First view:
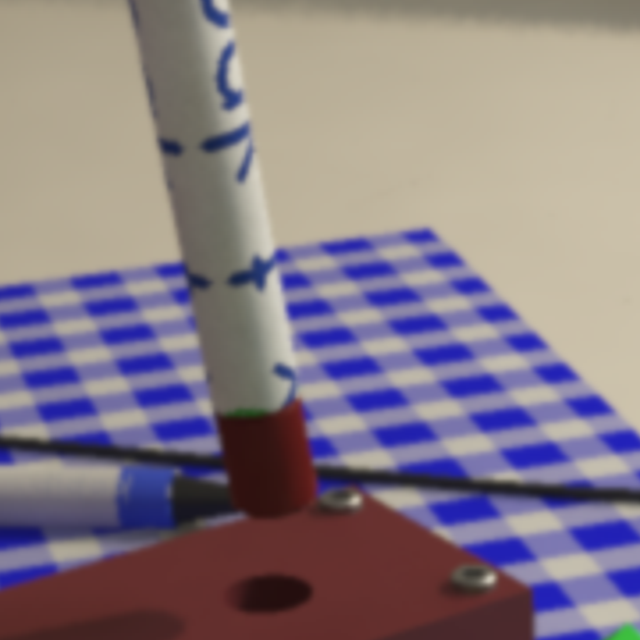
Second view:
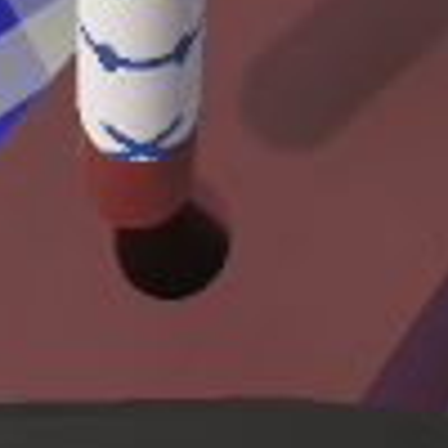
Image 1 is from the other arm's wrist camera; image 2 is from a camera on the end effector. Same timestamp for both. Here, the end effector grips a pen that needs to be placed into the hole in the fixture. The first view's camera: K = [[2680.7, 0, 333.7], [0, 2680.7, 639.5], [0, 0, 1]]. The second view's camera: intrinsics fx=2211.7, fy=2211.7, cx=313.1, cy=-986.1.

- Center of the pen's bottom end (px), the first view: (276, 502)
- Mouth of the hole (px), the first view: (267, 593)
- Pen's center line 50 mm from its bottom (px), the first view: (201, 120)
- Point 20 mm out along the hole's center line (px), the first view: (256, 448)
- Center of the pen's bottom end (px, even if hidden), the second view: (137, 173)
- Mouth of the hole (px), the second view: (173, 235)
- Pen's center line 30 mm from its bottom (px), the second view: (140, 14)
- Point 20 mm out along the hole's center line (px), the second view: (158, 158)
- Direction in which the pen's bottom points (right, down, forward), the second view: [-0.06, 0.78, 0.62]
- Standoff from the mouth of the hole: 13.4 mm
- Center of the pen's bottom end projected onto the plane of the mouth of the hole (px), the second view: (147, 223)
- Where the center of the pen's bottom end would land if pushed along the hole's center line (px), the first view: (283, 599)

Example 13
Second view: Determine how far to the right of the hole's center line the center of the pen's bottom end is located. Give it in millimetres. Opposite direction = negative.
-2.2

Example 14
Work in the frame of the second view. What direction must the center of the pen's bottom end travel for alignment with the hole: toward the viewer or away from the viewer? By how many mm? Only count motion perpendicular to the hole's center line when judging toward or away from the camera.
Toward, 1.7 mm

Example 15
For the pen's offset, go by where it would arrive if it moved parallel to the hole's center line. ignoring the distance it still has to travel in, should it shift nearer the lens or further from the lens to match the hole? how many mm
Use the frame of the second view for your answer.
nearer the lens, 1.7 mm
